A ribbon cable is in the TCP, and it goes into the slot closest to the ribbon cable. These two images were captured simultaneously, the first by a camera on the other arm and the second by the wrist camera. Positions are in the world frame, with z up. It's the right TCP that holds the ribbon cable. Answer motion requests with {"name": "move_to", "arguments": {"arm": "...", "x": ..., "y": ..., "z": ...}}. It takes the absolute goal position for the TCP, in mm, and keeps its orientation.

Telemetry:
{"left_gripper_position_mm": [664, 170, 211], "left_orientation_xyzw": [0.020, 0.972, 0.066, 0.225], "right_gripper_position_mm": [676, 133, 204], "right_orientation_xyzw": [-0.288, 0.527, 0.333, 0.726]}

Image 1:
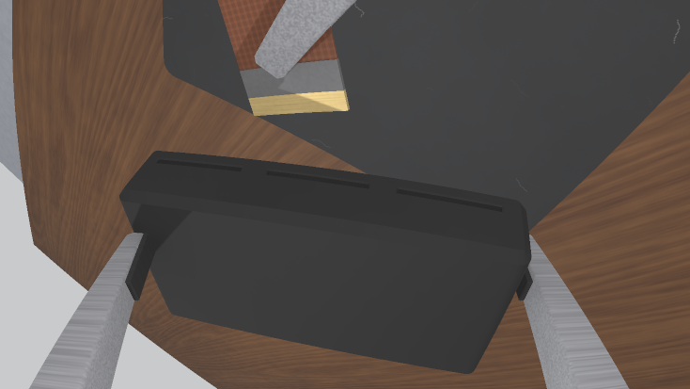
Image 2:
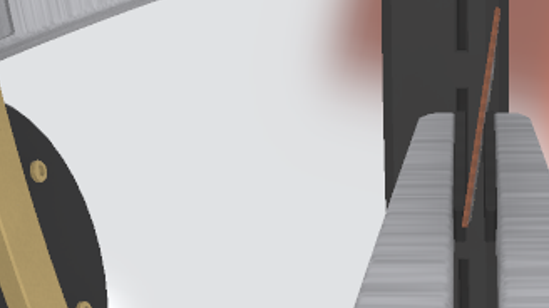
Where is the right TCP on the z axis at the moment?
204
